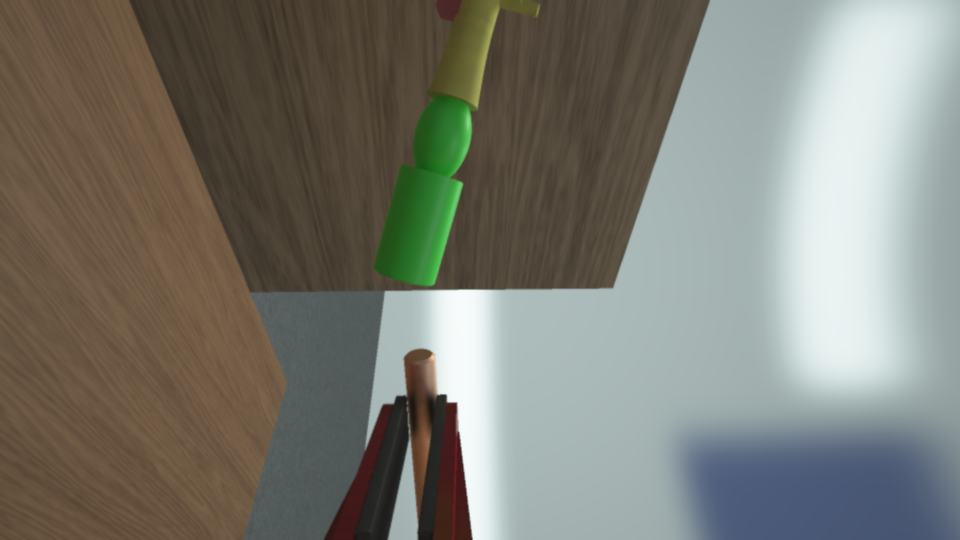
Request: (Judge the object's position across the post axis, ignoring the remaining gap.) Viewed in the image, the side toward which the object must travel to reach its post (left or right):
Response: Right
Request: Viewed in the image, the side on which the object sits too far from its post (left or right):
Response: Left
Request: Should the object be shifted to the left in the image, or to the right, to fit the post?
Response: It should be shifted to the right.
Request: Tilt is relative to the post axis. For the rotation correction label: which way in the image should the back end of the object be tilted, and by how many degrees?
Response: Left, 20°
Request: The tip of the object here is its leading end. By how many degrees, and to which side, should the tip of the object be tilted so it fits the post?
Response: 20° to the right
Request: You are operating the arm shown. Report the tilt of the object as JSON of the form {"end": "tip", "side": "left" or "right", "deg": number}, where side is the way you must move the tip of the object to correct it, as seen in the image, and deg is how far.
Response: {"end": "tip", "side": "right", "deg": 20}
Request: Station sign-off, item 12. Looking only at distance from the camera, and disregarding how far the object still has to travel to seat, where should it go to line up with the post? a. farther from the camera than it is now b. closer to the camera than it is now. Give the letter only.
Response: b
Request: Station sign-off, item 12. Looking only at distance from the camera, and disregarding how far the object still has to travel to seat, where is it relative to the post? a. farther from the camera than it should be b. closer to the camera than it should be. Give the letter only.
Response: a
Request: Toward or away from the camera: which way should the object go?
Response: Toward the camera
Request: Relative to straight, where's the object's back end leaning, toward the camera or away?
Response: It's leaning away from the camera.
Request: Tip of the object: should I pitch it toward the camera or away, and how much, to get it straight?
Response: Away, 8°
